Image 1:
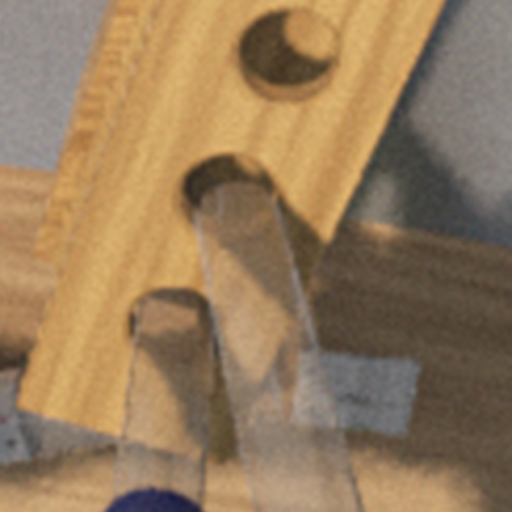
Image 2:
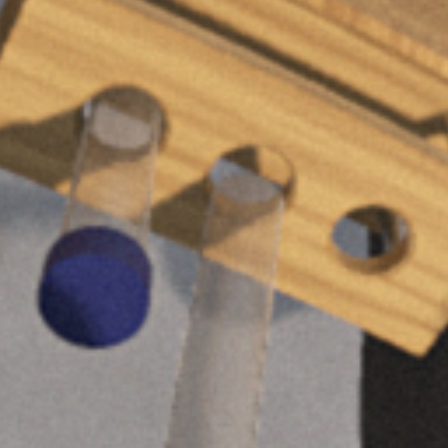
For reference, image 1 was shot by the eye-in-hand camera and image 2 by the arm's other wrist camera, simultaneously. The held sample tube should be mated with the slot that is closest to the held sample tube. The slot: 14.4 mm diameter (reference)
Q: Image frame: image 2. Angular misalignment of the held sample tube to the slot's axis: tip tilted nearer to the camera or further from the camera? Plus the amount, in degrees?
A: Nearer, 9°

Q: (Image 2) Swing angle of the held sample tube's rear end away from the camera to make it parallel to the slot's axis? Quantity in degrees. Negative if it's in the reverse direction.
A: -9

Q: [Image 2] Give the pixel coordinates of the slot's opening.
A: [250, 185]

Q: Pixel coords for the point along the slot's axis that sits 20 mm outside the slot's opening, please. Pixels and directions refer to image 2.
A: [251, 244]

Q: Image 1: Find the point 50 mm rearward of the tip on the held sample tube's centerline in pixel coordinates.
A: [293, 448]

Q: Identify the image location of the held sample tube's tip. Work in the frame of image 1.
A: [235, 214]

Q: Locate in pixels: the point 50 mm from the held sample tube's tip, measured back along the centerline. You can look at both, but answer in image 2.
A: [214, 413]

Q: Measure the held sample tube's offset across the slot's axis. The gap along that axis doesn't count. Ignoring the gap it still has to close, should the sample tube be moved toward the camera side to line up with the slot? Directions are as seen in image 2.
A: Yes

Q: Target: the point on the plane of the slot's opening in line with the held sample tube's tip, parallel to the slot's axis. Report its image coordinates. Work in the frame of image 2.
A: [247, 191]

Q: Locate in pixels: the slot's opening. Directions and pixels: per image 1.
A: [228, 201]

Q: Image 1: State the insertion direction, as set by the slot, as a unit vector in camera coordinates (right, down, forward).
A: [-0.03, -0.70, 0.72]

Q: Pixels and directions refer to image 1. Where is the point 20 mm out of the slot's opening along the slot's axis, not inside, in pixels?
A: [223, 273]

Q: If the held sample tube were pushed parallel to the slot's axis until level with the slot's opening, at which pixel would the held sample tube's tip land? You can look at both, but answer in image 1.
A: [236, 204]

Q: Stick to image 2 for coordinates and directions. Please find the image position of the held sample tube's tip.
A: [247, 199]

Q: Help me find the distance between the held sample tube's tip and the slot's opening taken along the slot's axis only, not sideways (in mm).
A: 3.1 mm

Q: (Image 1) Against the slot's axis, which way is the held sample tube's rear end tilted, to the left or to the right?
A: Right

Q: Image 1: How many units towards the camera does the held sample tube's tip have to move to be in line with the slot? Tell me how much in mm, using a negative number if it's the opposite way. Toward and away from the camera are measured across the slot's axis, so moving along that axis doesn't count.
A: 0.3
